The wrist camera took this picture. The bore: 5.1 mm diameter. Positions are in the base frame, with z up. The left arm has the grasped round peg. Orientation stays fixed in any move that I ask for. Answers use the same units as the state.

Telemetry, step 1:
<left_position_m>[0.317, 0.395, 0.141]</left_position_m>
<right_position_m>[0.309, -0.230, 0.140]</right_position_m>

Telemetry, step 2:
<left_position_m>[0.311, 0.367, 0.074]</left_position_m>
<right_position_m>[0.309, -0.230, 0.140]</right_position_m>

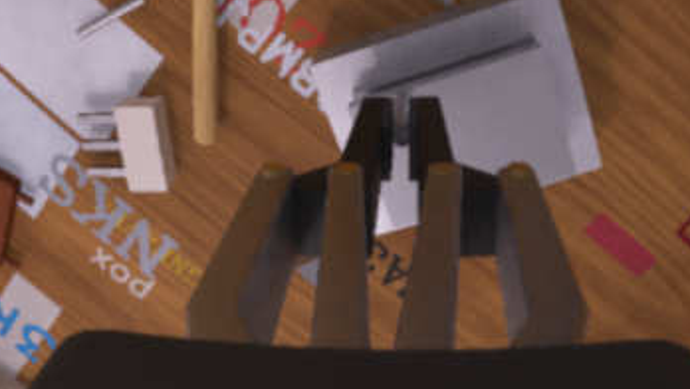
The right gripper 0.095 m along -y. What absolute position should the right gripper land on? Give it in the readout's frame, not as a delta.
[0.309, -0.325, 0.140]
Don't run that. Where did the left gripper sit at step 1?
[0.317, 0.395, 0.141]
